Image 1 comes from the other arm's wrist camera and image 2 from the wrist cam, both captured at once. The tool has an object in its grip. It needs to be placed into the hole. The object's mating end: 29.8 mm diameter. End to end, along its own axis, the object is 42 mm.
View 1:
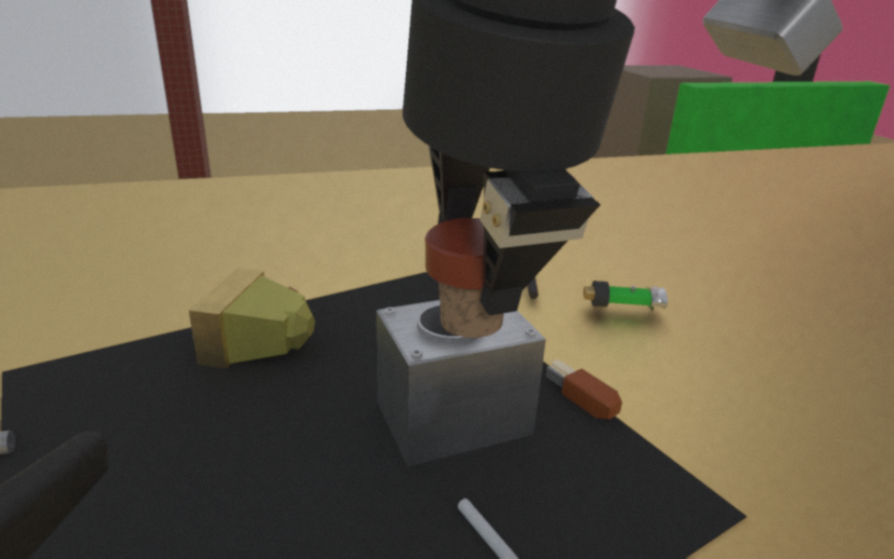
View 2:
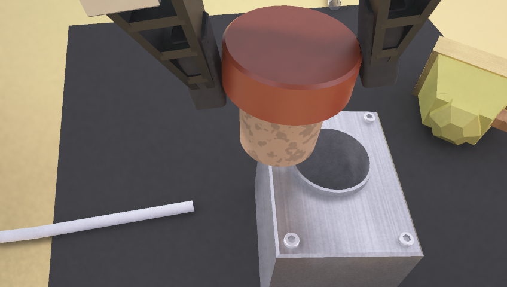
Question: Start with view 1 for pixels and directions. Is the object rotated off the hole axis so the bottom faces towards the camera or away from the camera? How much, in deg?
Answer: Away, 1°
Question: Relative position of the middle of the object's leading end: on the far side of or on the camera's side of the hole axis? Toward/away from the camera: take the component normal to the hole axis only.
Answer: Camera's side
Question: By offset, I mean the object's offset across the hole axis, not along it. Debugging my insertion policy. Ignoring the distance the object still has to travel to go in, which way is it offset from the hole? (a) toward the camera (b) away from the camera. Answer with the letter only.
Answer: a
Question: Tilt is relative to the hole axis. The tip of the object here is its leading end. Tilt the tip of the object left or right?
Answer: Left
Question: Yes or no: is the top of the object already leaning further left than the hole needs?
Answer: yes
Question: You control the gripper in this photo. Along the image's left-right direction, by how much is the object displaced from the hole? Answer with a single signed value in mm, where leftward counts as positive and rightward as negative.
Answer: -10 mm
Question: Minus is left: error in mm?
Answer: 10 mm
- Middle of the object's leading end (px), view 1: [471, 320]
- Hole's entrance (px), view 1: [450, 319]
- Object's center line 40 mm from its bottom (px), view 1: [474, 239]
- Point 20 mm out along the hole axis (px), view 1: [452, 283]
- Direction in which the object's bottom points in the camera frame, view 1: [-0.01, 0.89, 0.45]
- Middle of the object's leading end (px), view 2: [277, 137]
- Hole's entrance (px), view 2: [331, 157]
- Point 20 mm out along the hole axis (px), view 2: [342, 122]
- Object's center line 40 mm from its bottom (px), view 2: [291, 46]
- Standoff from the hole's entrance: 12 mm
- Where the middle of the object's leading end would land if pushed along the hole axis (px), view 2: [274, 157]
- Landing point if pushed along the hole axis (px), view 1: [470, 343]
